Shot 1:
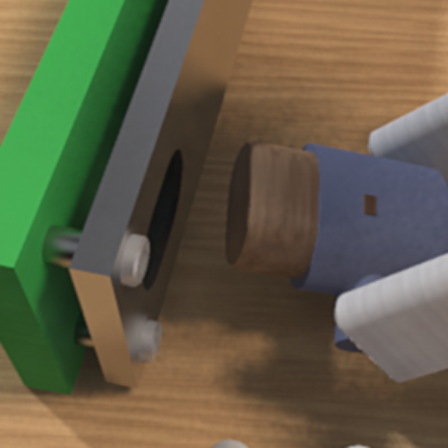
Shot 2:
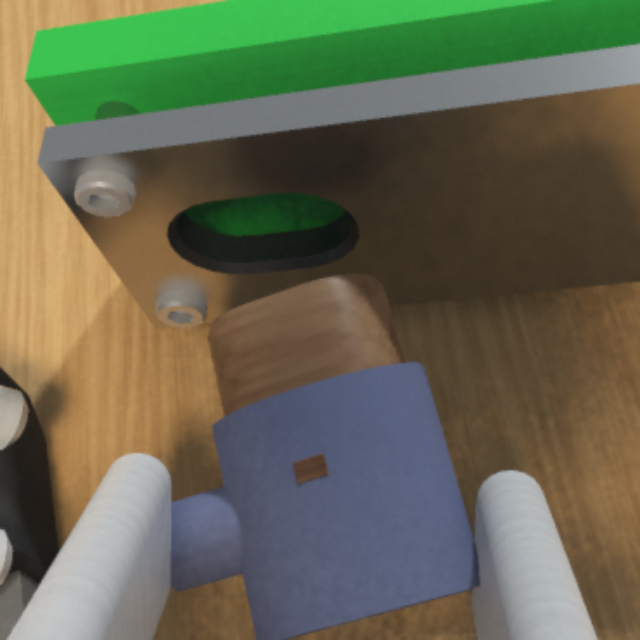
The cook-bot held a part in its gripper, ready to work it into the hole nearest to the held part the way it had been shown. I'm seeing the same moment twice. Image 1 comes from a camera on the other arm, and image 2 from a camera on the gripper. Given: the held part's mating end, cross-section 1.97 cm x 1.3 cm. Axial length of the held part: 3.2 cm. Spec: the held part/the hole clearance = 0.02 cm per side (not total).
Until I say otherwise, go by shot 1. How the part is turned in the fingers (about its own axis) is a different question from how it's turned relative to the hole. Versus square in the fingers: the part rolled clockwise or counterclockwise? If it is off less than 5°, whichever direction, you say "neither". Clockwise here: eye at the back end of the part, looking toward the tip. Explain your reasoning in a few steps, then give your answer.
Across its tip, its midline runs from (235, 262) to (241, 147)
Square in the fingers, that would run from (241, 252) to (236, 158)
So it's rolled about 18° counterclockwise
=> counterclockwise
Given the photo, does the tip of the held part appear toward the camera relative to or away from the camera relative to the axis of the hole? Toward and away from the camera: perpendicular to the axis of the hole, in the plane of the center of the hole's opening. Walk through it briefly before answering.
Shot 1: tip at (238, 203), hole at (163, 218)
Shot 2: tip at (293, 305), hole at (262, 235)
Let g be the gap along the axis, d the offset away from shot 1's camera, and s the offset downward in shot 1
s ≈ -4.3 mm
In shot 1 it looks 10.3 mm out along the axis: 0.98 g + 0.19 d = 10.3
In shot 2 it looks 3.8 mm across the axis (right is positive): 0.76 d - 0.65 s = 3.8
Solving: g = 10.3 mm, d = 1.3 mm
=> away
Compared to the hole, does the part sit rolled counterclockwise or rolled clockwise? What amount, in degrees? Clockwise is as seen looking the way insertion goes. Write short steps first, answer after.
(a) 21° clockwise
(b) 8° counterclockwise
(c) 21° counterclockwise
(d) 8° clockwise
Across its tip, its midline runs from (235, 262) to (241, 147)
Matched to the hole, that would run from (237, 259) to (239, 151)
So it's rolled about 8° counterclockwise
=> b
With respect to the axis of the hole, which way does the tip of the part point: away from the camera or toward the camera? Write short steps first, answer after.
If it were straight, the part would be seen about 84° from end-on
It's seen about 105° from end-on
Its back end leans 105 - 84 = 21° away from the camera, so its tip points toward the camera
=> toward
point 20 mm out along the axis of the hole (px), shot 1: (298, 244)
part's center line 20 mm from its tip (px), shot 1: (362, 224)
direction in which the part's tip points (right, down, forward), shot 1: [-0.94, -0.16, -0.31]
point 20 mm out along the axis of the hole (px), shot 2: (252, 398)
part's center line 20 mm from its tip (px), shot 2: (340, 494)
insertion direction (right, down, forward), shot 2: [0.03, -0.80, 0.60]
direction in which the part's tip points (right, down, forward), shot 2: [-0.24, -0.89, 0.38]
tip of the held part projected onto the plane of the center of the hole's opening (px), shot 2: (297, 226)
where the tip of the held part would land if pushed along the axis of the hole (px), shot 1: (170, 190)
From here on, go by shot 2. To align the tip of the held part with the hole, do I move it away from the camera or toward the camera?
away
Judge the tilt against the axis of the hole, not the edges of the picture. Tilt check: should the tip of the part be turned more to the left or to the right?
right
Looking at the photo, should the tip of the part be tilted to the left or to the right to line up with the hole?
To the right.
